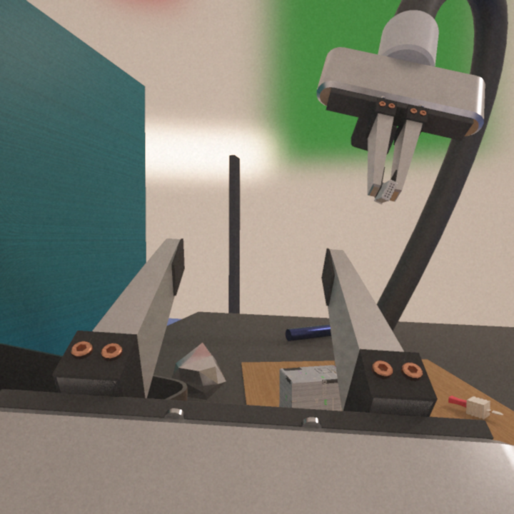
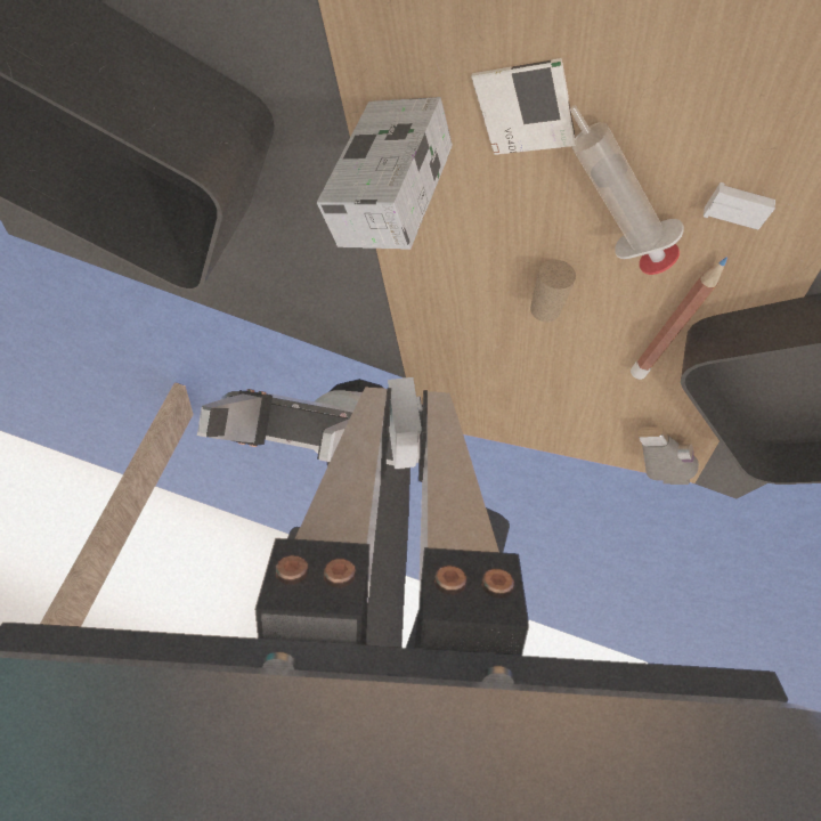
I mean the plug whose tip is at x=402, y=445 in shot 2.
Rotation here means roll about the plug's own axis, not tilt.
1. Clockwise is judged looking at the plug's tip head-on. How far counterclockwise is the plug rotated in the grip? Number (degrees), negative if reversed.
-11
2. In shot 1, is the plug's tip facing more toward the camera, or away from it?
Toward
